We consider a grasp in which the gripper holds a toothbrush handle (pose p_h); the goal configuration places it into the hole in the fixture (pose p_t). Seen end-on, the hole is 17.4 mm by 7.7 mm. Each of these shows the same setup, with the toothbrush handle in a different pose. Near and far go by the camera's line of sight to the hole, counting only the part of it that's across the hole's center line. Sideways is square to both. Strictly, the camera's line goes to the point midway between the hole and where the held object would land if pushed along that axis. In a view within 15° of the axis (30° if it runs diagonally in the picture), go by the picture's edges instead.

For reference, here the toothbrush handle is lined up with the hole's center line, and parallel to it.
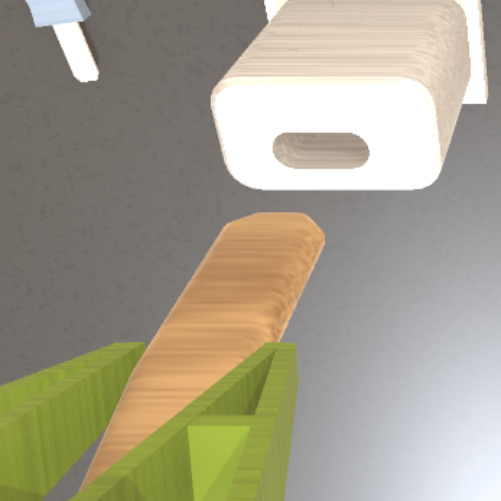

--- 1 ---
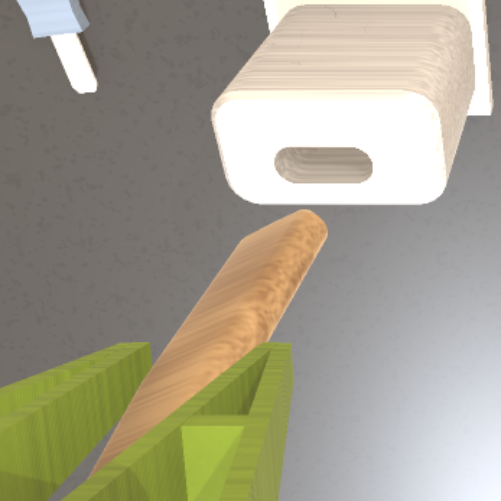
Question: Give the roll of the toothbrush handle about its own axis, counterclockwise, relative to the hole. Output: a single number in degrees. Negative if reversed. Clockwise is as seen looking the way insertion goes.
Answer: 28

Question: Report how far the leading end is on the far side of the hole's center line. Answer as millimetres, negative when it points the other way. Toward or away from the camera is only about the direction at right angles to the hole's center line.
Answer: 0.1
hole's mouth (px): (323, 165)
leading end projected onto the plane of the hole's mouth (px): (323, 165)

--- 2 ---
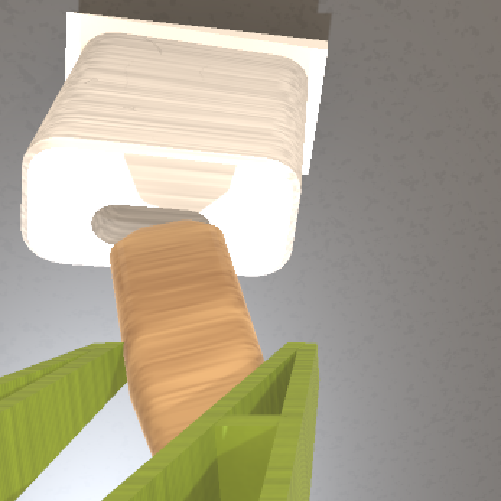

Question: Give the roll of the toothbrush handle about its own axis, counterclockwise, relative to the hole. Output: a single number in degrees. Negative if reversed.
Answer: 10

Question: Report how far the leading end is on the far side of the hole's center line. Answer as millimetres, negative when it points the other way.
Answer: -1.5
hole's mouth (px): (153, 227)
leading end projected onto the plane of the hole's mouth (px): (167, 223)

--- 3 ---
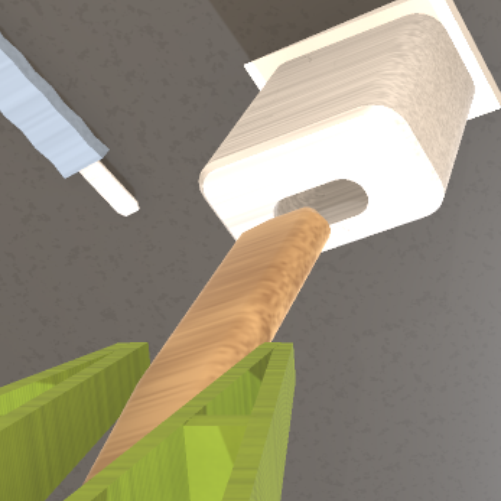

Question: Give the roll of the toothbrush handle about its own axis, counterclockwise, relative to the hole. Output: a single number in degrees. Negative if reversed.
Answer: 1

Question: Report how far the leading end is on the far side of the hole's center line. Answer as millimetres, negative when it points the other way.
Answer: -3.7

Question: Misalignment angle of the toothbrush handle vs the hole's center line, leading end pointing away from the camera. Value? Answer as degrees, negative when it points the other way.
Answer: -2
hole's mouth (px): (320, 206)
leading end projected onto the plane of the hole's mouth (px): (313, 184)
